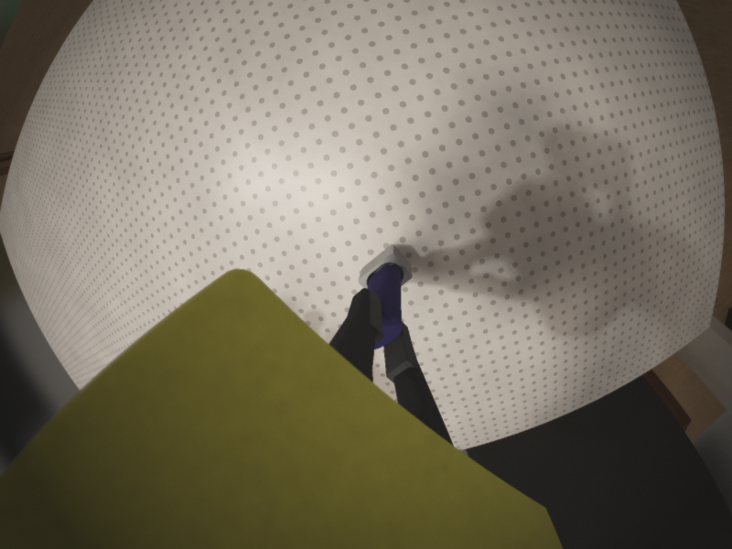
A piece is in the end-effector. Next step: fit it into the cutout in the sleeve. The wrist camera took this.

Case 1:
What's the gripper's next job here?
It's lined up and straight, so guide it straight in.
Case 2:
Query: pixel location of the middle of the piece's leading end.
(384, 279)
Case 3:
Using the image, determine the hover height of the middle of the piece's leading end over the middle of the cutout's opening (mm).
0 mm
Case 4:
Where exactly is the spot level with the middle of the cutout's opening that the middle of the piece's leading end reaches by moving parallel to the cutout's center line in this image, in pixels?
(384, 279)
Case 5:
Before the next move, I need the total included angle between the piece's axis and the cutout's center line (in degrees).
0°
